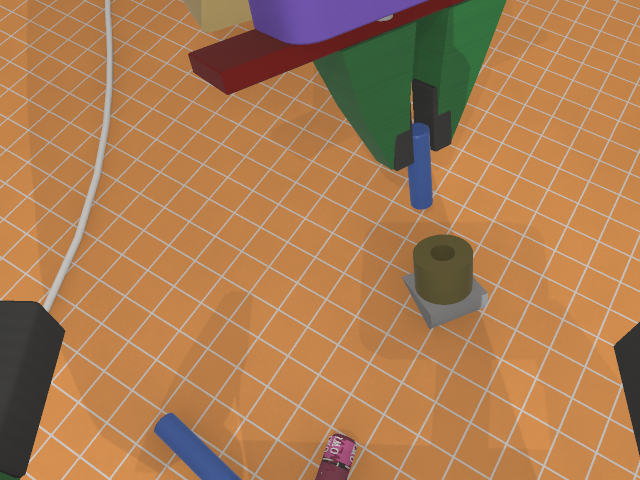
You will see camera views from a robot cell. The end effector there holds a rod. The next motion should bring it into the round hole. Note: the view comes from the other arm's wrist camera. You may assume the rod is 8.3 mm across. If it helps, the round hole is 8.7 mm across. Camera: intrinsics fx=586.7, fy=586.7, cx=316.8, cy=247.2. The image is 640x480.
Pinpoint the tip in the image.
(421, 203)
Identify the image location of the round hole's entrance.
(442, 252)
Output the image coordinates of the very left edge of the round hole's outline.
(430, 253)
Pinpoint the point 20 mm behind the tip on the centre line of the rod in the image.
(418, 161)
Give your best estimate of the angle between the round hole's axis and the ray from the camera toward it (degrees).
50°
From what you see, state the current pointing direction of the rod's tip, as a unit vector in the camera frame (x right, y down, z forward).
[0.18, 0.66, 0.73]
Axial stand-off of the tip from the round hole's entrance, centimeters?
0.59 cm
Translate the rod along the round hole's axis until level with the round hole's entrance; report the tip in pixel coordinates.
(422, 215)
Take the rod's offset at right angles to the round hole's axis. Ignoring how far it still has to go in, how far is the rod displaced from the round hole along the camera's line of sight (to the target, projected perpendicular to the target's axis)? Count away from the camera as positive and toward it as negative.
+22.3 mm
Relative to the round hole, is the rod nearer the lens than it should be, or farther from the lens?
Farther
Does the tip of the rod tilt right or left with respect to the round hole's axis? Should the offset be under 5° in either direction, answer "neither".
neither
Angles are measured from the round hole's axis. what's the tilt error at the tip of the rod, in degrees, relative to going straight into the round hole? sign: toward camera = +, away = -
-8°
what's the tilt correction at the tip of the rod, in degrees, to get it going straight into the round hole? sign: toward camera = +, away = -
+8°
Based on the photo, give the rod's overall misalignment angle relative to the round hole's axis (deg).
9°
